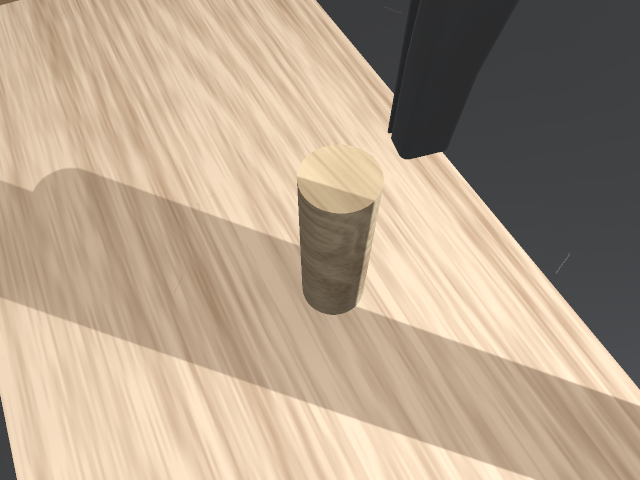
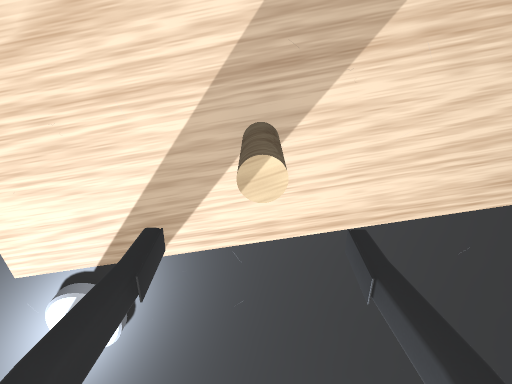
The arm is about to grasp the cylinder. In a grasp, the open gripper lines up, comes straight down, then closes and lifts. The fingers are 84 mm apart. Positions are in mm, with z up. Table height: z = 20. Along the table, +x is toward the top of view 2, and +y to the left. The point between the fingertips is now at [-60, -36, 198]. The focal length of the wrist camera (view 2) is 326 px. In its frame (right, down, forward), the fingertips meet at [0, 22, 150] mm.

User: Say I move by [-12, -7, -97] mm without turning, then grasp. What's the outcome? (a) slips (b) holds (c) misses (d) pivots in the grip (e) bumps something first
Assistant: b
